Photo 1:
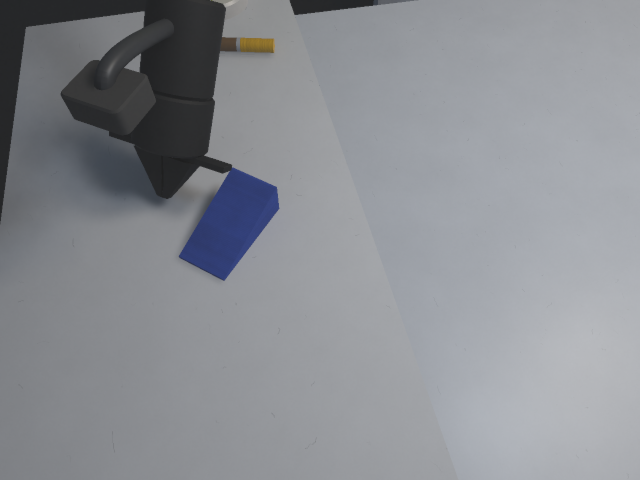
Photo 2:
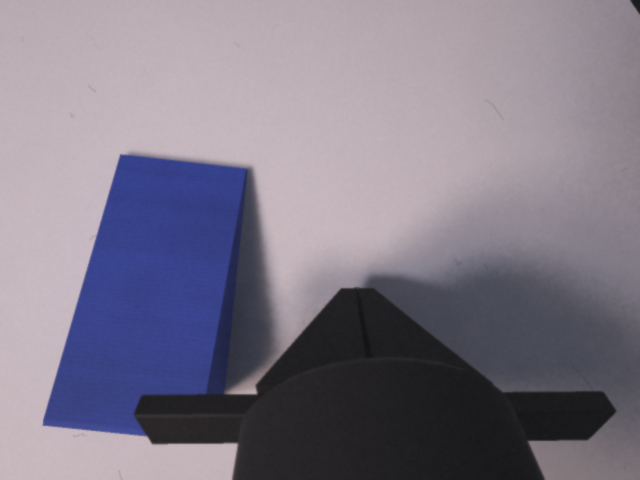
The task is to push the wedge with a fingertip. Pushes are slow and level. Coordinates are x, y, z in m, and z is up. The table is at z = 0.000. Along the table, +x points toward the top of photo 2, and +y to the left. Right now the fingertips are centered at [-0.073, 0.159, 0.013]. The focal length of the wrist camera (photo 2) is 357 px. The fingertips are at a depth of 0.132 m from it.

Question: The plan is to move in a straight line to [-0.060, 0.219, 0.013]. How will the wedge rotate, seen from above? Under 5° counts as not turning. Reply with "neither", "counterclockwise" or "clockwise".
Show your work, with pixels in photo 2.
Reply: The push goes from [356, 293] to [194, 258].
In photo 2, it goes mostly left.
The center of mass is at [159, 314].
The push's line passes above the center of mass.
Pushing left, above the center of mass, turns it counterclockwise.
Answer: counterclockwise
